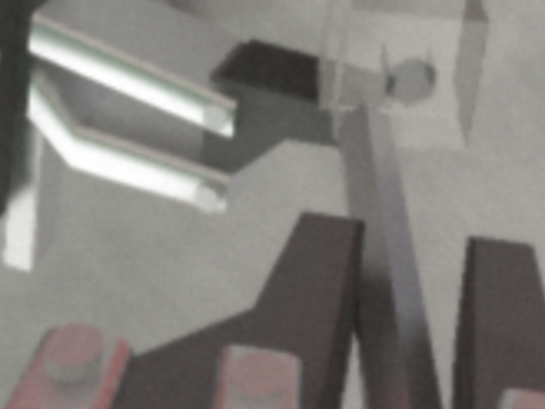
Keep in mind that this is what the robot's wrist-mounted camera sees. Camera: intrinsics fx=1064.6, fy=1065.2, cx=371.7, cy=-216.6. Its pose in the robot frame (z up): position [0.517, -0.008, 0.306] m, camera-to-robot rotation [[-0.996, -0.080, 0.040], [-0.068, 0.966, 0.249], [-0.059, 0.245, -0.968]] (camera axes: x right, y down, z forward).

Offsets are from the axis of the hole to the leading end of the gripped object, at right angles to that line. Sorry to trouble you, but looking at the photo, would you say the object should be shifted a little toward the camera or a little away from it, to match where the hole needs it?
away
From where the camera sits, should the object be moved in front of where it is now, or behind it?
behind
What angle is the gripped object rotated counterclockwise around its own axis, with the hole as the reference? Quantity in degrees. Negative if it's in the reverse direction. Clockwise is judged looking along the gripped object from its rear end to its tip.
4
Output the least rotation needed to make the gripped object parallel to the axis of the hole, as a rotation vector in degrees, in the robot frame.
[-3, -1, 0]
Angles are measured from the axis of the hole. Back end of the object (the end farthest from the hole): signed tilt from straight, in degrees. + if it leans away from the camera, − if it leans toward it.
-3°
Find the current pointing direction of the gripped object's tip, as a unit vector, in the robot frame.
[0.13, 0.06, -0.99]
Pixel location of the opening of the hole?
(411, 83)
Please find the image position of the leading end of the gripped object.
(364, 127)
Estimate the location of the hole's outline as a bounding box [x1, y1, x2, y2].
[386, 59, 436, 106]
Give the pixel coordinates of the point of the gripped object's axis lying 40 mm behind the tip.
(393, 343)
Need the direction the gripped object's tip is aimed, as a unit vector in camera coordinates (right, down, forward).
[-0.08, -0.20, 0.98]
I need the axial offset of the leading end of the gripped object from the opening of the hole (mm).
12.3 mm
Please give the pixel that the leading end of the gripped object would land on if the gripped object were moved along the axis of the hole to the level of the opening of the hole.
(357, 78)
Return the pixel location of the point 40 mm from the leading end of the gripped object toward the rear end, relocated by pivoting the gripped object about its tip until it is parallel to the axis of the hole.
(395, 364)
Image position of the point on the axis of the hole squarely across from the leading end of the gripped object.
(422, 132)
